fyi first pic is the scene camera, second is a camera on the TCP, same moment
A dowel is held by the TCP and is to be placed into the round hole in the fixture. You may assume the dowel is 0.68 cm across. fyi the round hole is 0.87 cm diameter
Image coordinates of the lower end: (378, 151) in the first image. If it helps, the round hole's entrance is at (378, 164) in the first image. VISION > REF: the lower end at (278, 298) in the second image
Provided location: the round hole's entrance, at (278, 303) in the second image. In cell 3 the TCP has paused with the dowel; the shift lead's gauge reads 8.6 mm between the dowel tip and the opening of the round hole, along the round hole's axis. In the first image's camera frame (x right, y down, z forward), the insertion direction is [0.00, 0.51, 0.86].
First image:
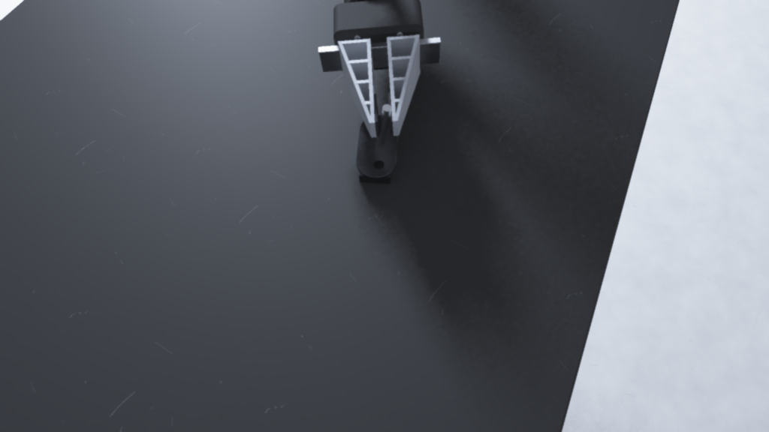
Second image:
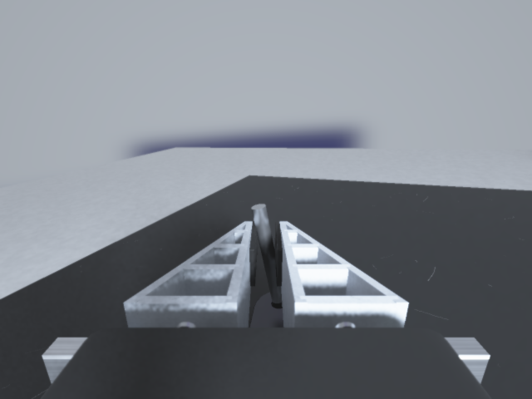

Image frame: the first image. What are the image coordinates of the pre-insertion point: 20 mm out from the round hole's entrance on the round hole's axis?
(378, 149)
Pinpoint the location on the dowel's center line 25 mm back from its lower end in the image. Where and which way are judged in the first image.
(382, 131)
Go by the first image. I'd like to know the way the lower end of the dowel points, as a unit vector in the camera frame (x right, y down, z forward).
[-0.12, 0.51, 0.85]
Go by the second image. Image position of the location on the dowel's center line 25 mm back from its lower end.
(269, 257)
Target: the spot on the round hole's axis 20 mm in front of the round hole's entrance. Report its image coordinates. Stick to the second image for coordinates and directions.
(276, 272)
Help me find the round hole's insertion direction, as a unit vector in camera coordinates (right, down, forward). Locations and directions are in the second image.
[0.07, 0.94, 0.32]
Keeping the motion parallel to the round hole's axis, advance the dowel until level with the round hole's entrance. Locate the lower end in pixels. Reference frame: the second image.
(279, 312)
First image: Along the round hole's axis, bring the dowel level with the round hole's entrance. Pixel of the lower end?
(378, 157)
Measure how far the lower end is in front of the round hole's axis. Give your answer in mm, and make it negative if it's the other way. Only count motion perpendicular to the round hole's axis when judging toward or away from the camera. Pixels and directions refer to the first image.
-7.1
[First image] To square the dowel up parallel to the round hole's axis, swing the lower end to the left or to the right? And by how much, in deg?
7° right
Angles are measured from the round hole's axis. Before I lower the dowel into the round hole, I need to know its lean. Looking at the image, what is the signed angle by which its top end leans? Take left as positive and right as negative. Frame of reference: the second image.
7°
